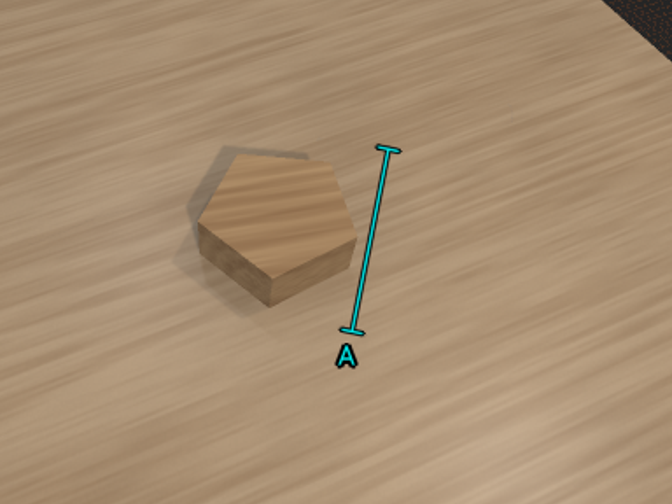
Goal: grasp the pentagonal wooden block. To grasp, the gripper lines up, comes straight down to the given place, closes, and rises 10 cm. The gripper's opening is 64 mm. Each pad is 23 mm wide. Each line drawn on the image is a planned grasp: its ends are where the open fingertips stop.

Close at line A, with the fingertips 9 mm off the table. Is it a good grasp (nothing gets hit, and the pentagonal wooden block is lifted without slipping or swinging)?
No.
